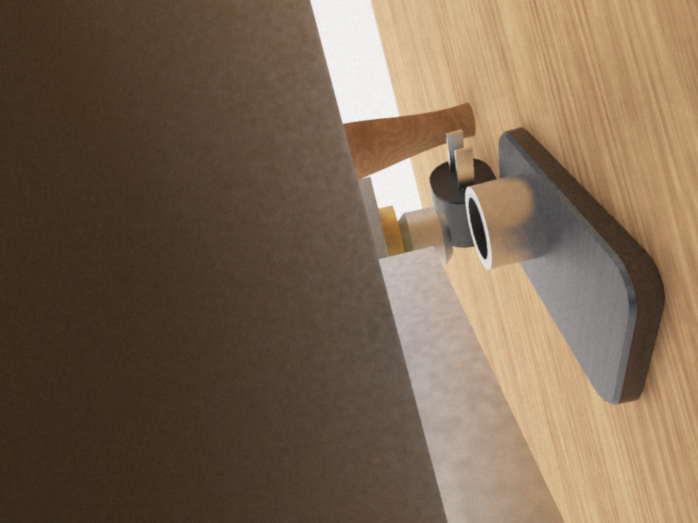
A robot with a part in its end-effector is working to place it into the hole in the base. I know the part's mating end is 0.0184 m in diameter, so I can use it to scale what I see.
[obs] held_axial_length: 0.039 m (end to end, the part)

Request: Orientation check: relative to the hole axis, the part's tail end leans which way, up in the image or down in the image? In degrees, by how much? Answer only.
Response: 2° up
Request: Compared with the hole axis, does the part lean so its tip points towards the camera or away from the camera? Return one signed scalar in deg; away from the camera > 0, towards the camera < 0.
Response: 3
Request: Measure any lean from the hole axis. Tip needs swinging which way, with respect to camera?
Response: Toward the camera.
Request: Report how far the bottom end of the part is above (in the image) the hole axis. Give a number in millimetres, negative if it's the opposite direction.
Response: 0.2
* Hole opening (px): (477, 228)
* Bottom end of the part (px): (447, 235)
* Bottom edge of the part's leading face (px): (451, 256)
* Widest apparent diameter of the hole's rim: 65 px
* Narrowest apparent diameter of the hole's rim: 12 px
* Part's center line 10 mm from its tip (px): (413, 242)
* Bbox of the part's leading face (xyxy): [441, 214, 453, 256]
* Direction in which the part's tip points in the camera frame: [0.98, -0.20, -0.05]
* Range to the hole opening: 13.7 cm
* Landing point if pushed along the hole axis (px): (477, 228)
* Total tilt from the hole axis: 4°
